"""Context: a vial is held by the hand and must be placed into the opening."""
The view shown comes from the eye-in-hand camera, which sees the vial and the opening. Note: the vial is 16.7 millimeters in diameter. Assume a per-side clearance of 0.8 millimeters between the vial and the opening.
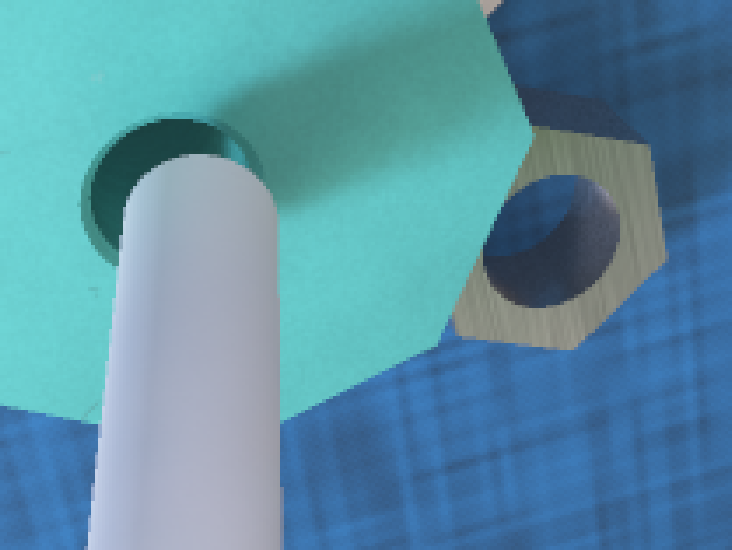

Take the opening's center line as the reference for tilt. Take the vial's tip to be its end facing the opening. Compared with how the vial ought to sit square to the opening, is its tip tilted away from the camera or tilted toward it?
Away from the camera
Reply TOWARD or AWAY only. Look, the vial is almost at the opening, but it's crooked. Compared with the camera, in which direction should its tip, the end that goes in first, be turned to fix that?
TOWARD
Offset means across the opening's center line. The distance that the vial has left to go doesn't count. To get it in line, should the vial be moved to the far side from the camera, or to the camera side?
To the far side from the camera, 1.4 mm.
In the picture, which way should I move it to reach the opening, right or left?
left
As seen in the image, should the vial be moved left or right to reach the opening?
Left
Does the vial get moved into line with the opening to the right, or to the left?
left
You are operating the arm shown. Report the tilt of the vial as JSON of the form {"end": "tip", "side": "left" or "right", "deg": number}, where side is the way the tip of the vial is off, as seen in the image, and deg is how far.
{"end": "tip", "side": "right", "deg": 11}
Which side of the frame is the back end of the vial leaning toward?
Left
